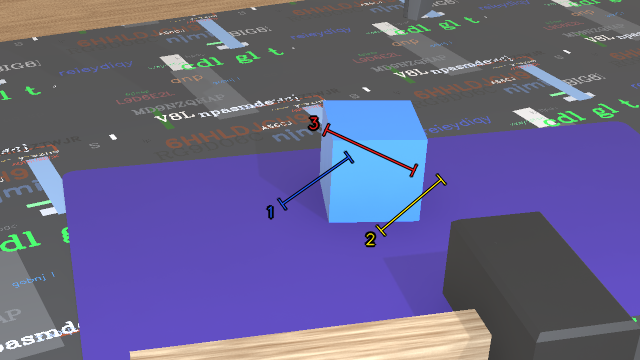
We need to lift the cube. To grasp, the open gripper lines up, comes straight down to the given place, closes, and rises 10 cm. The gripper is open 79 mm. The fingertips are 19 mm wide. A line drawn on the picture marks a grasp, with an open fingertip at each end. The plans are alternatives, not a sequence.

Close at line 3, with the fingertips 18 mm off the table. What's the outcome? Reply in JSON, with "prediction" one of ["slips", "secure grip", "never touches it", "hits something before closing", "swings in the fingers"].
{"prediction": "hits something before closing"}

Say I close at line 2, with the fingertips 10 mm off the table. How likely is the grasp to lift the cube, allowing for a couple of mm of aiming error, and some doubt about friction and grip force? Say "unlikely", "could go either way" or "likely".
unlikely

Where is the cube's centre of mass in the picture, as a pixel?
(370, 160)
